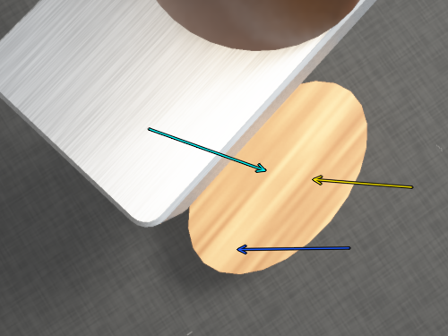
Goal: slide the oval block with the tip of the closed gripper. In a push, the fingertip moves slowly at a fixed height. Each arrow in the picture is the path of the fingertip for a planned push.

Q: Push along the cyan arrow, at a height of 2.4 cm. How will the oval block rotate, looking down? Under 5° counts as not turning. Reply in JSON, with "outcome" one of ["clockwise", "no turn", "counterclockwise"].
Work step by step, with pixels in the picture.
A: The push goes from (149, 129) to (264, 170).
In the picture, it goes mostly right.
The center of mass is at (277, 175).
The push's line passes through the center of mass.
Pushing right, through the center of mass, slides it with almost no turn.
Answer: {"outcome": "no turn"}
